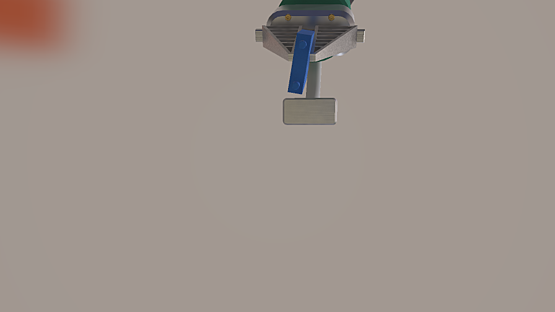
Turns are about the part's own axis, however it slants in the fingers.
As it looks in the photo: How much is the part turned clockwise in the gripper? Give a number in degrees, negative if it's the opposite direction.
9

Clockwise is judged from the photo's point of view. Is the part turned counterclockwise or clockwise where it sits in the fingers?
Clockwise
